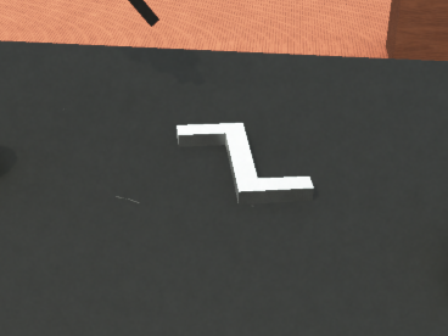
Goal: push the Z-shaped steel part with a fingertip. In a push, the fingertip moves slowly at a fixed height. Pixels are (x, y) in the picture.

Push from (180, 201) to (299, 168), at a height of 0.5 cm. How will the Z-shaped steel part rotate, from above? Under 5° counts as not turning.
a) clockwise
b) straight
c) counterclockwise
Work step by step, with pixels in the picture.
In the picture, it goes mostly right.
The center of mass is at (240, 160).
The push's line passes below the center of mass.
Pushing right, below the center of mass, turns it counterclockwise.
Answer: c
